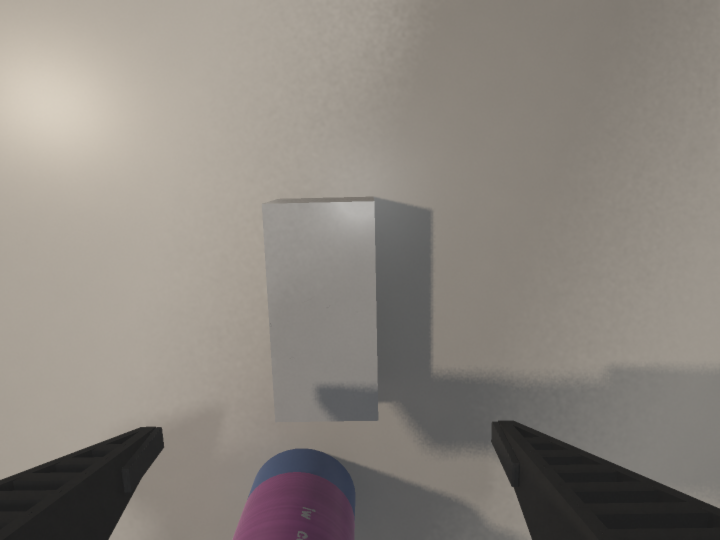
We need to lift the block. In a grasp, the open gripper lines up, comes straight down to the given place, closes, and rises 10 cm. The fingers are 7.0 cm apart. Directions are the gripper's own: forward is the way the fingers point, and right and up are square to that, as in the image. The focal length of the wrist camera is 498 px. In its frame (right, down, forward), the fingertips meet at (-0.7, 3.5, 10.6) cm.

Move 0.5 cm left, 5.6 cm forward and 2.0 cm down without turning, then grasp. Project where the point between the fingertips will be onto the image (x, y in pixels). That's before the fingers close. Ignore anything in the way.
(328, 401)

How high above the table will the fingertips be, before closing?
1.5 cm

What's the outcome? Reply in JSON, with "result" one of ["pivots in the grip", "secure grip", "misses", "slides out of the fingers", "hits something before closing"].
{"result": "secure grip"}

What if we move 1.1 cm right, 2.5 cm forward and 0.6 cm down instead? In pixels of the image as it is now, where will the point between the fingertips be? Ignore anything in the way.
(376, 403)

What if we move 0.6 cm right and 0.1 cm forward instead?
(353, 432)

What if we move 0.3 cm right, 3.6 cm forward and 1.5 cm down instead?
(348, 417)
